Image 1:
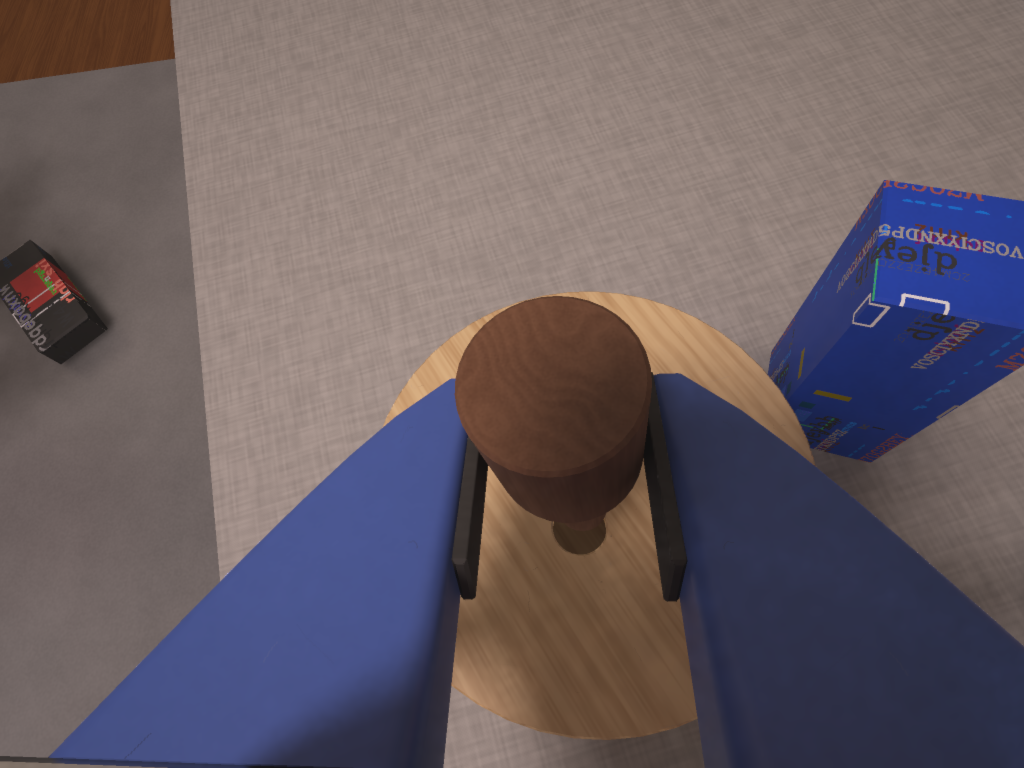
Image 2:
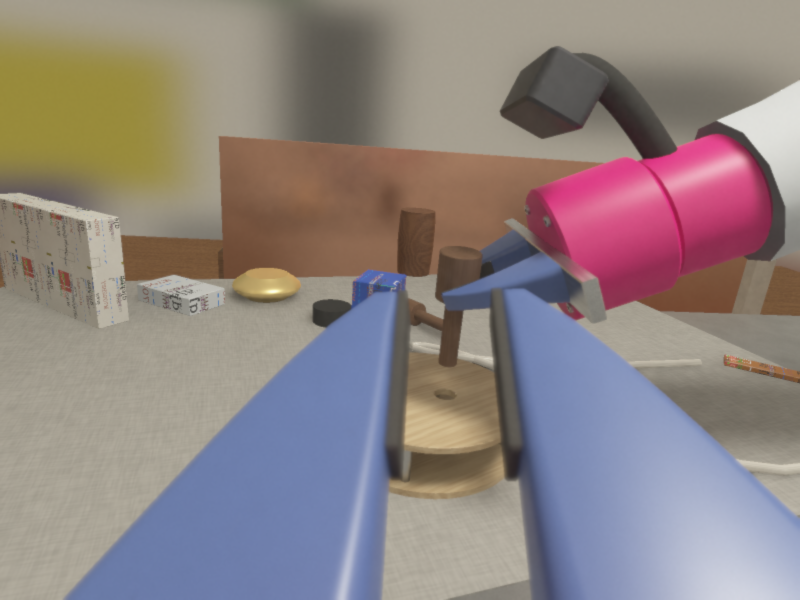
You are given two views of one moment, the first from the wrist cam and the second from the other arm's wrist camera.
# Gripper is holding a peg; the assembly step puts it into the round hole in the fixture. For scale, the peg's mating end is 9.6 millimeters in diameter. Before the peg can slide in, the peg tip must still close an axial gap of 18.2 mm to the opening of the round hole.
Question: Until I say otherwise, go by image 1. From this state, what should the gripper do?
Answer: Tilt the peg's top 4° right, pivoting on its tip. Then guide it straight in.
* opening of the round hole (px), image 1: (579, 526)
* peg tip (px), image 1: (581, 505)
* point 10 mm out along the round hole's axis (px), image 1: (580, 517)
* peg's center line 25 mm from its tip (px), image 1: (573, 470)
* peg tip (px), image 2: (447, 362)
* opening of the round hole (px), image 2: (445, 394)
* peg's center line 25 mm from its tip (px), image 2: (452, 318)
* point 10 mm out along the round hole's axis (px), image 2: (447, 377)
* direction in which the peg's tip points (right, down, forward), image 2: [-0.07, 0.92, 0.38]
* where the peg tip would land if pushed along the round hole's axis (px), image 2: (444, 393)
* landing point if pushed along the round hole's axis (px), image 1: (580, 523)
